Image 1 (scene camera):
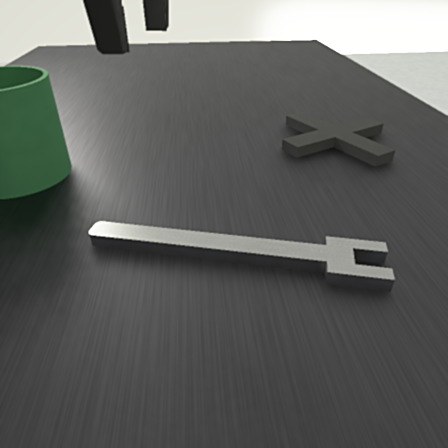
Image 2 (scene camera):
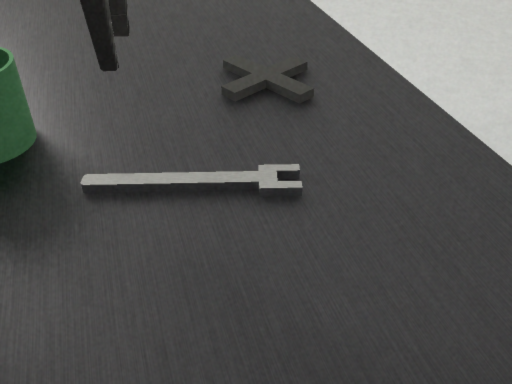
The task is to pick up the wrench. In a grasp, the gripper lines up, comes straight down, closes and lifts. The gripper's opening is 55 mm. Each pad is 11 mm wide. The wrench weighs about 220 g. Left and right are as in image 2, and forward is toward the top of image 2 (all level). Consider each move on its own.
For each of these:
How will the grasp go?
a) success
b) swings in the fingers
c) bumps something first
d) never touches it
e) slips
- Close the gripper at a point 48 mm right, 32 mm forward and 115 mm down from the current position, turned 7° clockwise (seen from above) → c
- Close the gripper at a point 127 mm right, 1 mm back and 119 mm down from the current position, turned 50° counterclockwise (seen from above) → c
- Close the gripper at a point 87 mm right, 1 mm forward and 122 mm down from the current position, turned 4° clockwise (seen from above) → c
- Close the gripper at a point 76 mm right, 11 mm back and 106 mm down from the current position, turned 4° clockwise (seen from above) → d
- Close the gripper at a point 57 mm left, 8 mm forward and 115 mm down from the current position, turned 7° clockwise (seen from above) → d
